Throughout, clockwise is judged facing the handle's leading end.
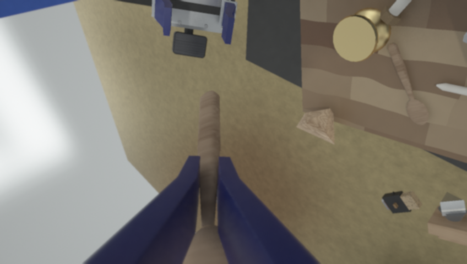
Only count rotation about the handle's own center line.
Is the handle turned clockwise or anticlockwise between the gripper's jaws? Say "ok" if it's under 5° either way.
clockwise
